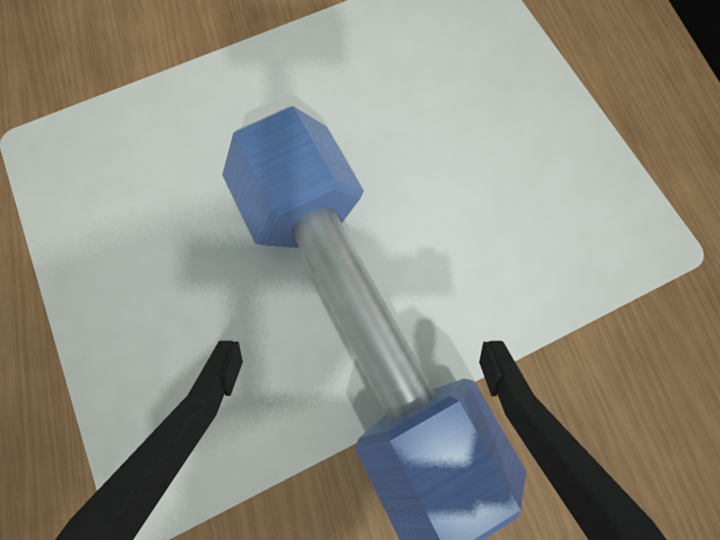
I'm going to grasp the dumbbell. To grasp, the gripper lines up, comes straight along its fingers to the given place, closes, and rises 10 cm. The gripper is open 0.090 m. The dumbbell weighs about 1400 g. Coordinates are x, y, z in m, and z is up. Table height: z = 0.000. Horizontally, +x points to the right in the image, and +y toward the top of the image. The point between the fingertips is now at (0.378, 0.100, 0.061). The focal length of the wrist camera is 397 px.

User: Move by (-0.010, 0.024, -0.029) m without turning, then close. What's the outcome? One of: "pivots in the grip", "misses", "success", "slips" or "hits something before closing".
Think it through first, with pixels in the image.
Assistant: Open fingertips: (242, 301) and (437, 301)
Their height above the table: 0.032 m
Way in: clear.
The fingers overlap it by 0.013 m from their tips.
They meet a corner or a slope.
That's too steep for friction to hold.
Answer: slips

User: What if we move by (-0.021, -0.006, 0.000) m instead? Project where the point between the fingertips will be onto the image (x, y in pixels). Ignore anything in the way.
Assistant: (304, 367)
